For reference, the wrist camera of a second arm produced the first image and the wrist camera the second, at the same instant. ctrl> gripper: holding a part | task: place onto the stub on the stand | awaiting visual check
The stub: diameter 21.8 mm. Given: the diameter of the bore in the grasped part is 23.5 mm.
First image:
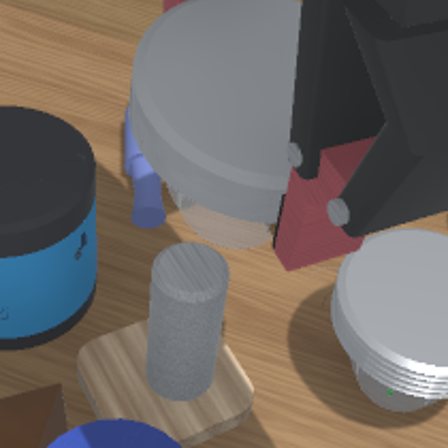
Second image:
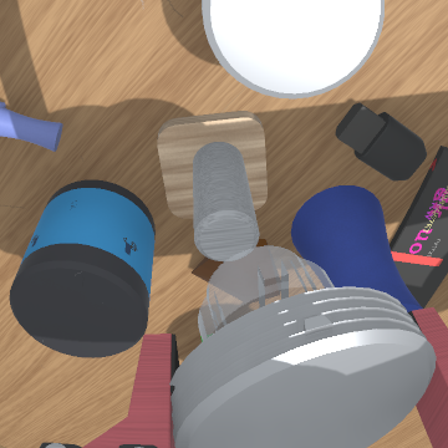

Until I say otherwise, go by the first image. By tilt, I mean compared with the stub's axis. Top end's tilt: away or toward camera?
toward

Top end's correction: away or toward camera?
away

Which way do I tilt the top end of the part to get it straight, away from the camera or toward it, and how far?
Away from the camera, 8 degrees

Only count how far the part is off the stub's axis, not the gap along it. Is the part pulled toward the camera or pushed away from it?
pulled

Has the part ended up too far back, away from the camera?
No

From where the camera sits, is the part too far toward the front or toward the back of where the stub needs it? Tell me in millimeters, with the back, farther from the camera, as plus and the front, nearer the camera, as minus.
-2.0 mm

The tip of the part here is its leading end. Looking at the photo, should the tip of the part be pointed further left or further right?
It should be pointed further right.

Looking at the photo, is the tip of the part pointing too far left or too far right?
It's pointing too far left.

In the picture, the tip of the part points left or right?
left

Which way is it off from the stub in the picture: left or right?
Right

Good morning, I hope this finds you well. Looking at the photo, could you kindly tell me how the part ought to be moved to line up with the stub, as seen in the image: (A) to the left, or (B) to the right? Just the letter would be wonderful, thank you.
A
